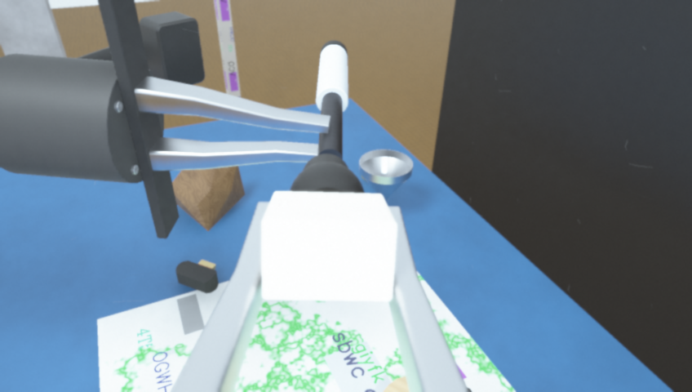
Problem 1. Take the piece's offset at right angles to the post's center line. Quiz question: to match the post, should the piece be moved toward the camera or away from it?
Away from it
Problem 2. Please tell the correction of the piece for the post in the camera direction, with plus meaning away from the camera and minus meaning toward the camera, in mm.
+2.8 mm
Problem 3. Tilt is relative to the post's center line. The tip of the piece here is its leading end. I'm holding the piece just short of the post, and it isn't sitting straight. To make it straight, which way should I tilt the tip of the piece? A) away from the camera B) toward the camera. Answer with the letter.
B
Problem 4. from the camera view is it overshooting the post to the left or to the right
to the left
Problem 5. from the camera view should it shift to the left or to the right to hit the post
to the right
